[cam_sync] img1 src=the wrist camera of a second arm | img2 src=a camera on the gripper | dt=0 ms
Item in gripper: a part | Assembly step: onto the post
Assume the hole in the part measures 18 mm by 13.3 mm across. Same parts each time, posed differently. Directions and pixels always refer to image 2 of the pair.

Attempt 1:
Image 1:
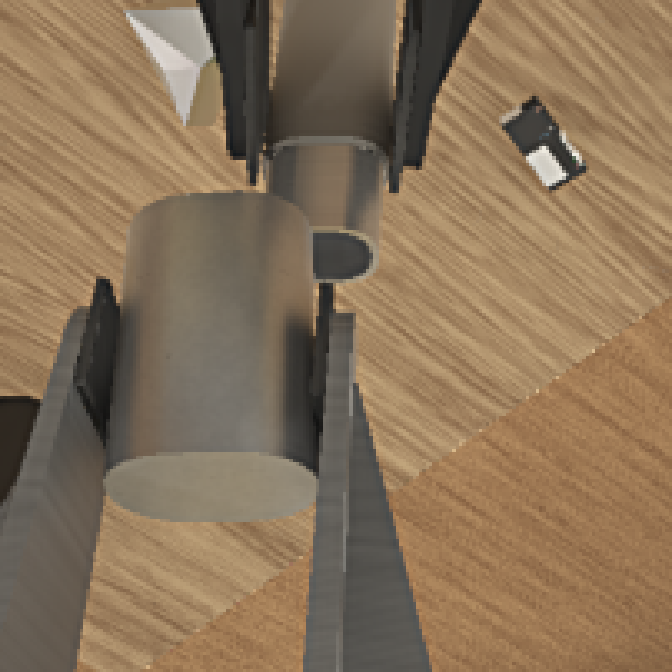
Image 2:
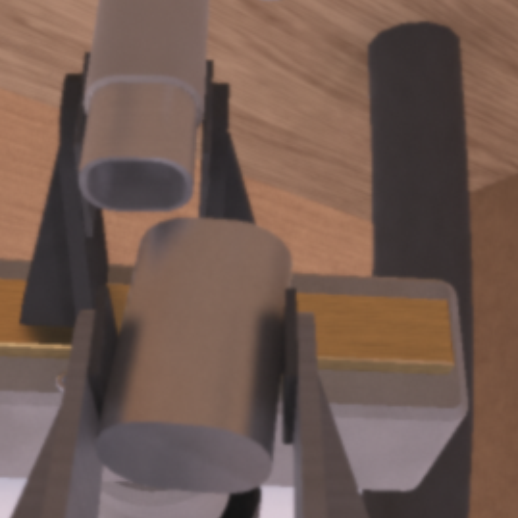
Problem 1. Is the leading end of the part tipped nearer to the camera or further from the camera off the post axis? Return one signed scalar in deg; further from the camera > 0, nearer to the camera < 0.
2
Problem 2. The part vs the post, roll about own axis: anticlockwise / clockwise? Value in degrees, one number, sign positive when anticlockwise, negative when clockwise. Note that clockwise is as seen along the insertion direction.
0
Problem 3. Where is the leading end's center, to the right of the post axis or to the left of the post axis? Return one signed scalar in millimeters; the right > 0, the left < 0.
12.1
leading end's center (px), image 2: (216, 258)
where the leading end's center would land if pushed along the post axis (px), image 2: (217, 230)
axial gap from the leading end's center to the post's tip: 5.4 mm

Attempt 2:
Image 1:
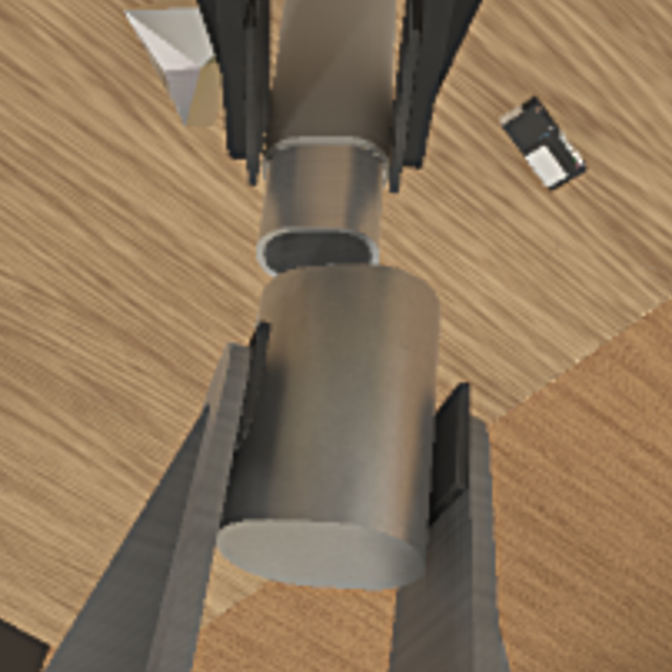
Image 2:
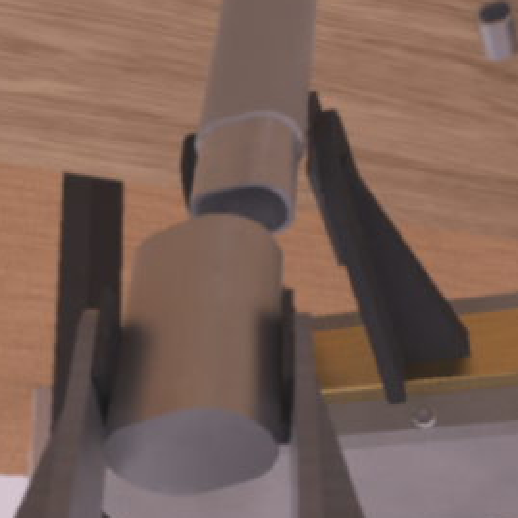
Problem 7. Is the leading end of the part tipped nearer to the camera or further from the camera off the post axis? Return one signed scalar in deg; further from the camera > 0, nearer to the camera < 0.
1
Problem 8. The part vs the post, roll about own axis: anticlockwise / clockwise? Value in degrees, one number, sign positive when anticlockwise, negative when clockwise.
9
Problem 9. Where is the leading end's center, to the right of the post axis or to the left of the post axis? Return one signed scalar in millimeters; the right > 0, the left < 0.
-4.0
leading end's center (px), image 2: (207, 262)
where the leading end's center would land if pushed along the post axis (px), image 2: (214, 221)
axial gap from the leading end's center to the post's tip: 8.6 mm

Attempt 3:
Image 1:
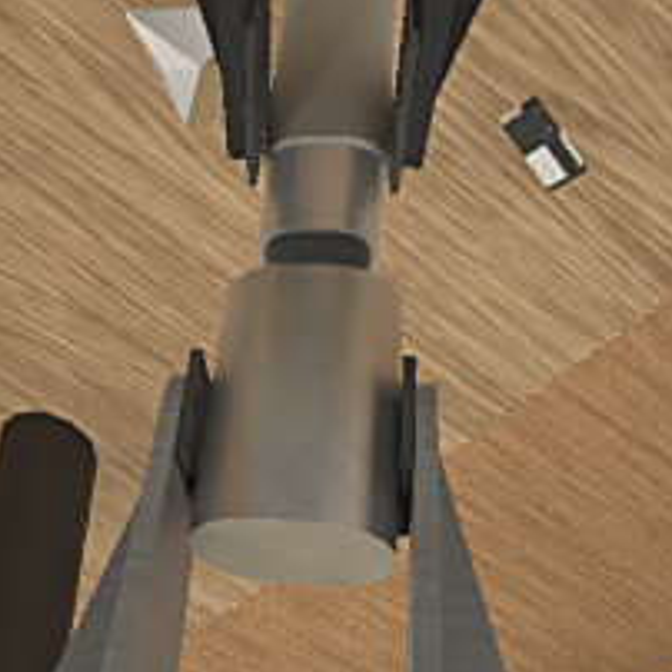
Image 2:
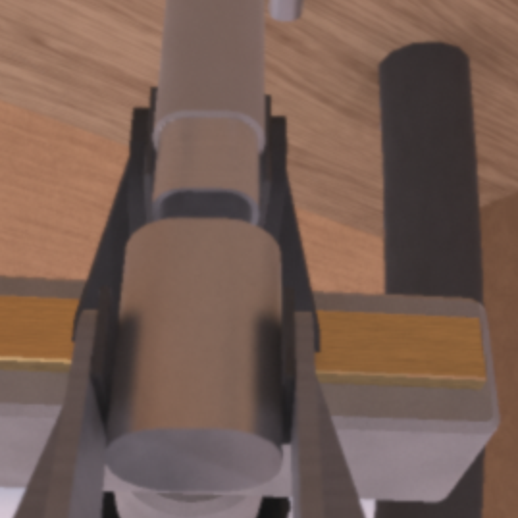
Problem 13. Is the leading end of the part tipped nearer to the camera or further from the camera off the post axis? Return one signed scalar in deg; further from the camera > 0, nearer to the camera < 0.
0
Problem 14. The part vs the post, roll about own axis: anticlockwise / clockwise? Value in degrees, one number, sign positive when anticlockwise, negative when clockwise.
0
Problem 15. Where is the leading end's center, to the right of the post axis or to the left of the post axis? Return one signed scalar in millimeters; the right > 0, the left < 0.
0.0
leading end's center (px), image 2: (203, 256)
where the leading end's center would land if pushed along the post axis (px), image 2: (205, 213)
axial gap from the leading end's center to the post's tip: 8.3 mm

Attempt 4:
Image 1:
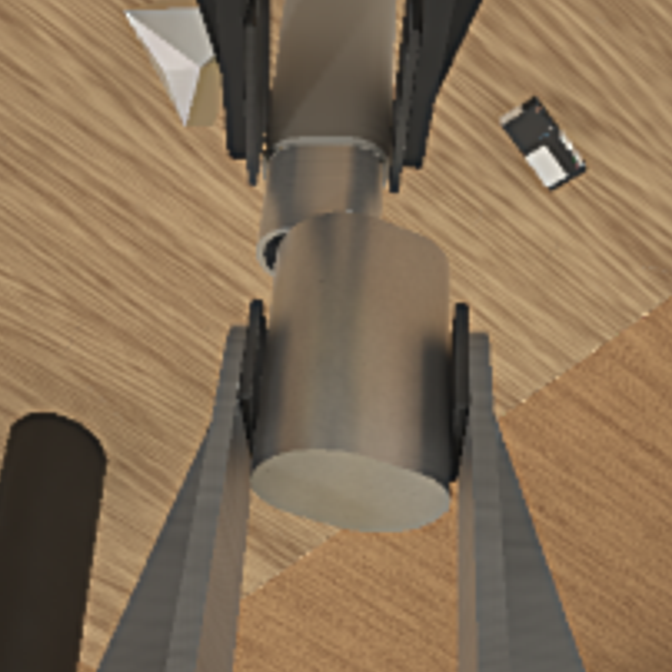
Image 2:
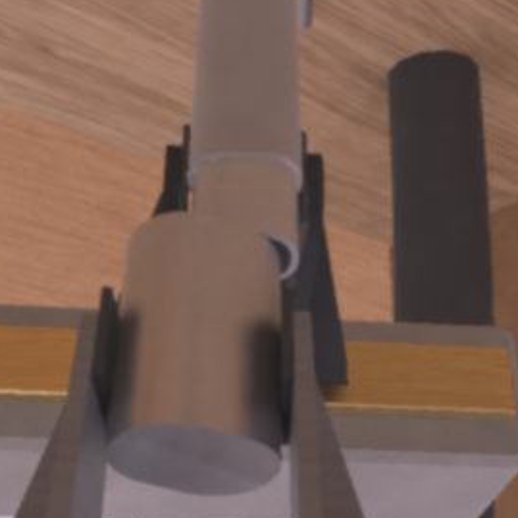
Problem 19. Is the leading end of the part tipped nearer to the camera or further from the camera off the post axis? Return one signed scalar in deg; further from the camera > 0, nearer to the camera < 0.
0
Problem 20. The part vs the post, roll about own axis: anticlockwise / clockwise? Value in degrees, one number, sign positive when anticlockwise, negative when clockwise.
-29
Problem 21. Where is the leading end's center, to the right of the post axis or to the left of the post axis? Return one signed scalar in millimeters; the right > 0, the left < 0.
-5.9
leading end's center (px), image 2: (203, 256)
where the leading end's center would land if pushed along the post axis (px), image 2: (203, 255)
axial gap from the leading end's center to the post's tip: 0.3 mm

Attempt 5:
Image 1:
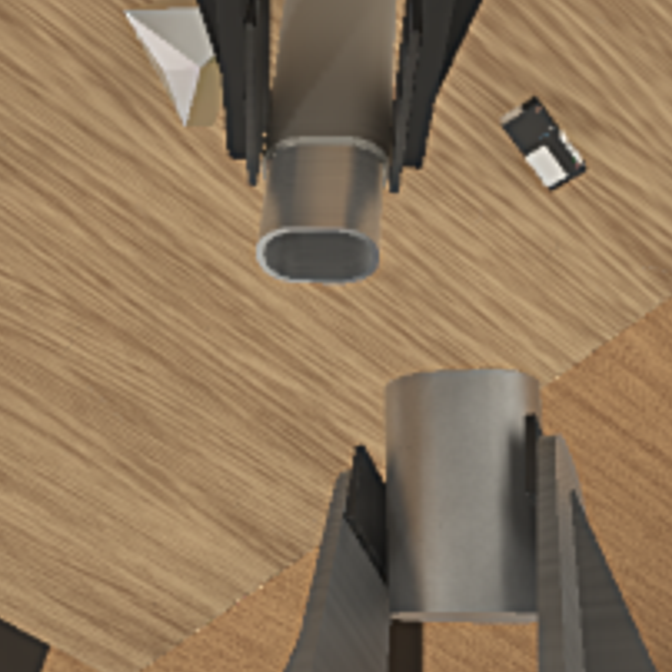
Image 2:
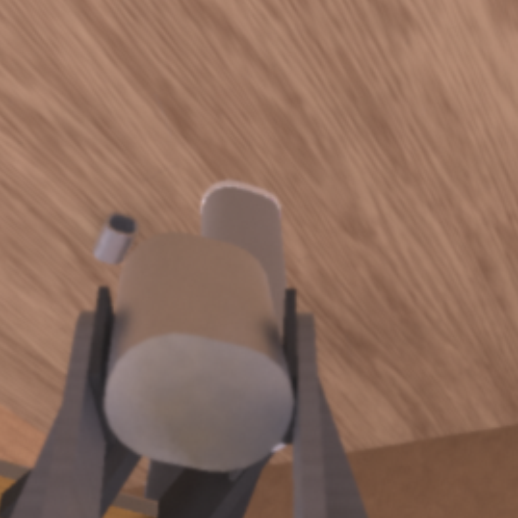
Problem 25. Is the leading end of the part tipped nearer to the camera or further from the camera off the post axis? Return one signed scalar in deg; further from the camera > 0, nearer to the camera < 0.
15
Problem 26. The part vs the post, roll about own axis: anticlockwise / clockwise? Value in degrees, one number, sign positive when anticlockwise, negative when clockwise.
5
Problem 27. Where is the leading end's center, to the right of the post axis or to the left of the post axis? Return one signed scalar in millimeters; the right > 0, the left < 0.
-8.7
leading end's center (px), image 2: (194, 291)
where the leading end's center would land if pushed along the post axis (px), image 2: (194, 281)
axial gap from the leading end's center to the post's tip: 2.4 mm

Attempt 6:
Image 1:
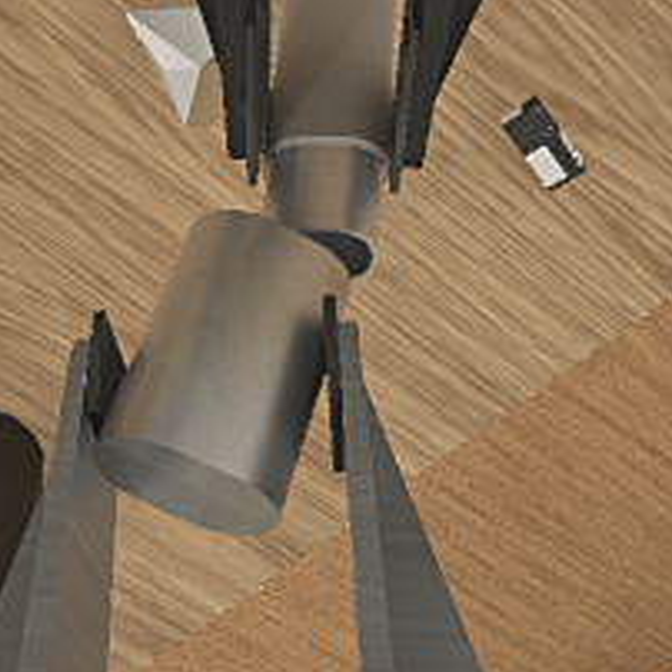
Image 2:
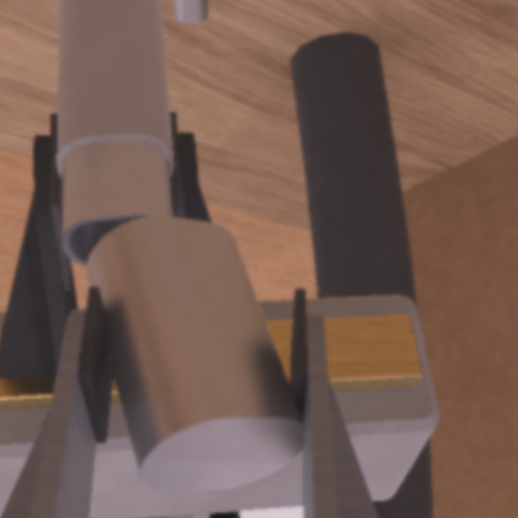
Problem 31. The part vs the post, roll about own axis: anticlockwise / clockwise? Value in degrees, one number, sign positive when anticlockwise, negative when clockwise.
-29
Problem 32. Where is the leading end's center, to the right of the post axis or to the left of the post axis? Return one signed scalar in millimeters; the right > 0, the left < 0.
6.3
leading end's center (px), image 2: (162, 259)
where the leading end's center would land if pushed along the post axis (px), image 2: (161, 245)
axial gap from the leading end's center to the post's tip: 2.7 mm
